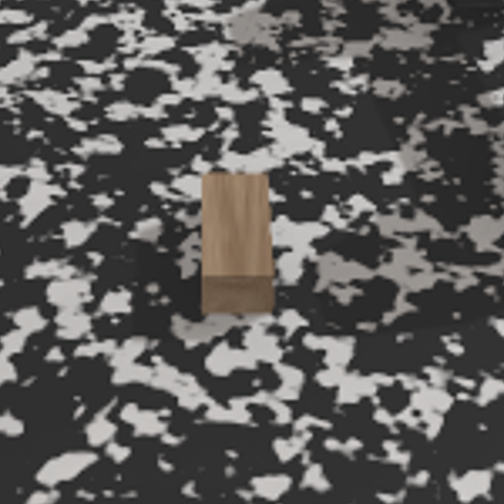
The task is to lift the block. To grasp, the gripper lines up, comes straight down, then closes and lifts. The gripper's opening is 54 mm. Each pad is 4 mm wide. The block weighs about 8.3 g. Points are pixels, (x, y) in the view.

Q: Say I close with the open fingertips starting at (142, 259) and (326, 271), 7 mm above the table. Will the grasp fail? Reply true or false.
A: false
